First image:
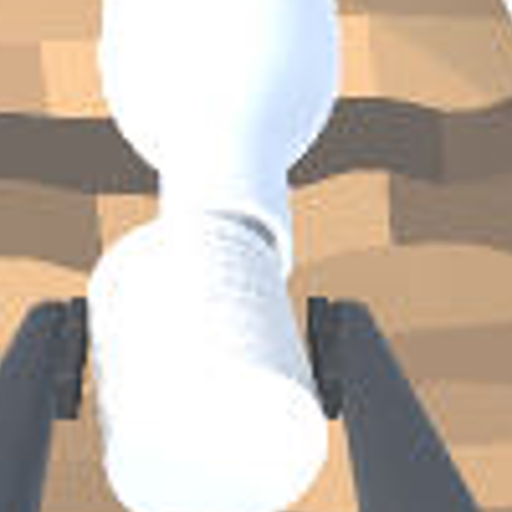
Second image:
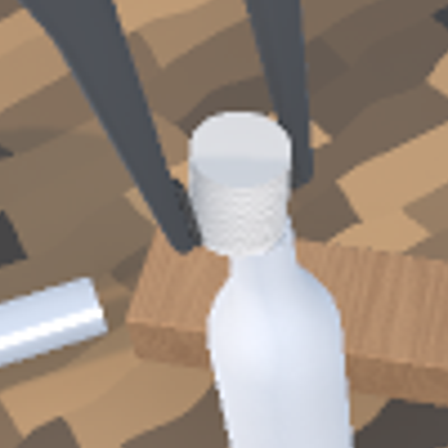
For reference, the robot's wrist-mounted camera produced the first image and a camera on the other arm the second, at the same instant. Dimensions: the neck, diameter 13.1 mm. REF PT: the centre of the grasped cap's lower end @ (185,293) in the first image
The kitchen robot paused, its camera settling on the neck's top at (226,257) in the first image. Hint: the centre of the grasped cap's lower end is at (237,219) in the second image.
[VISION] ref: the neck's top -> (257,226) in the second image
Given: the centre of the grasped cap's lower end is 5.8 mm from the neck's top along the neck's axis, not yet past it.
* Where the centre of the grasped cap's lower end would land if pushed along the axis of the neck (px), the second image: (240,236)
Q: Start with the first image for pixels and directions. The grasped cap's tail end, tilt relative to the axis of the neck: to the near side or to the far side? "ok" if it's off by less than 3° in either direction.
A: ok
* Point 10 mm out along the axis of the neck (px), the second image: (253,196)
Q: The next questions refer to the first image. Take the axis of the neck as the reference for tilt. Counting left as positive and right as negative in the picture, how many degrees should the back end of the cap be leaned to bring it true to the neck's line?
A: 8°
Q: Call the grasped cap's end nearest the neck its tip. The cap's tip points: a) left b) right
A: a
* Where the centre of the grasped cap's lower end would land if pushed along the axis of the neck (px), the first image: (185,257)
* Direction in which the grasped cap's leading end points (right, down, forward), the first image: [-0.14, -0.49, 0.86]
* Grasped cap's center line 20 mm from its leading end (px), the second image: (240,151)
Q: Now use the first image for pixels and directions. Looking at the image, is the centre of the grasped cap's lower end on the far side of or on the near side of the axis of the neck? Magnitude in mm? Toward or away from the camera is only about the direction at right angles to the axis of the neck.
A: Near side, 0.1 mm
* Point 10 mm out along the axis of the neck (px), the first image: (228,322)
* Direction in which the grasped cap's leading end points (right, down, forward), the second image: [-0.15, 0.62, 0.77]
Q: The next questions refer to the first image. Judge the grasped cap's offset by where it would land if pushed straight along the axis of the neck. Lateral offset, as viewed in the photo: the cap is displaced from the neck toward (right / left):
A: Left
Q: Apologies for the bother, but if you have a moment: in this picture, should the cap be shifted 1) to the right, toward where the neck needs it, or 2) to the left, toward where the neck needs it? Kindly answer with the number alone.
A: 1
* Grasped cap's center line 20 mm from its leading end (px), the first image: (216,445)
